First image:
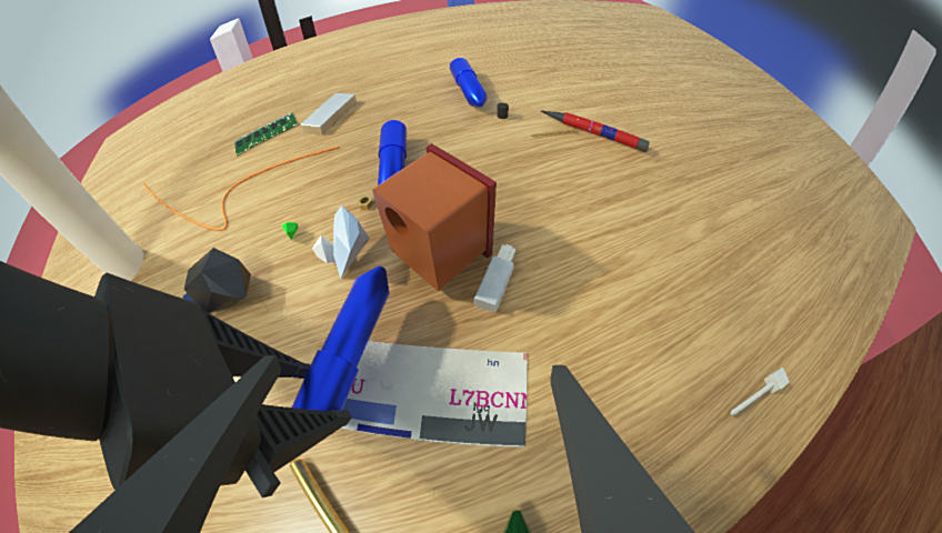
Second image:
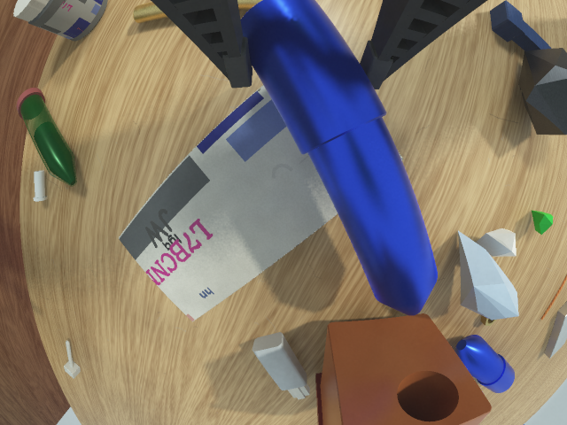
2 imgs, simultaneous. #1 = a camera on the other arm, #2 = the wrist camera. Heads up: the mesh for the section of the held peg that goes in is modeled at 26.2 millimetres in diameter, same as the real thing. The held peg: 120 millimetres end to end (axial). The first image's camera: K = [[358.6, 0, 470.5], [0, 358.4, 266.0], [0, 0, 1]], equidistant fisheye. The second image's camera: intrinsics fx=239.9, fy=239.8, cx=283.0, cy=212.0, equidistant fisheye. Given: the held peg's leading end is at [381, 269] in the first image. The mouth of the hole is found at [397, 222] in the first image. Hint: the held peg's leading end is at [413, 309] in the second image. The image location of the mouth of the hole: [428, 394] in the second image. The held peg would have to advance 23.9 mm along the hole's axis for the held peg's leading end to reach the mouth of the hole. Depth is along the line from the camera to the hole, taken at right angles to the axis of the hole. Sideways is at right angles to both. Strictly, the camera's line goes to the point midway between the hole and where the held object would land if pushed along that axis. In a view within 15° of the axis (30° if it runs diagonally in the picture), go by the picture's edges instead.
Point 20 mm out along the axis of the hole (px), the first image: [374, 240]
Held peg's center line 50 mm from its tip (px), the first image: [352, 329]
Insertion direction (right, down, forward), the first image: [0.69, -0.61, 0.39]
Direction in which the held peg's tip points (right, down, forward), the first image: [0.29, -0.80, 0.53]
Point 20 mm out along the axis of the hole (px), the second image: [447, 360]
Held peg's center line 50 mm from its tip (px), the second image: [375, 200]
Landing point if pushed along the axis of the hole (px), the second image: [400, 350]
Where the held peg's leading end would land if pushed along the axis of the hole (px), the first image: [406, 249]
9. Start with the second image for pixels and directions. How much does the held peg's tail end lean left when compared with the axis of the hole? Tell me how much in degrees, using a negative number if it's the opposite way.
+20
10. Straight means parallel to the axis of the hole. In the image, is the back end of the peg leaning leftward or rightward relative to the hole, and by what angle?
Leftward, 20°
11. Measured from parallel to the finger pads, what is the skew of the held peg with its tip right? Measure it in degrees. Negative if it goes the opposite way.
+26
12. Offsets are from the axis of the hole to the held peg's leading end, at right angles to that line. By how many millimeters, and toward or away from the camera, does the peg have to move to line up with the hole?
19.8 mm toward the camera.
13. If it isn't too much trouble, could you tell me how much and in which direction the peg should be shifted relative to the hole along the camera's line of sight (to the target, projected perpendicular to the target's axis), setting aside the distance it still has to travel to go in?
19.8 mm toward the camera
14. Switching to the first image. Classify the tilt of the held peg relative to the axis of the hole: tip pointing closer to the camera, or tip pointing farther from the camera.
Farther
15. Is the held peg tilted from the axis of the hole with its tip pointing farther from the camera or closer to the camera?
Farther
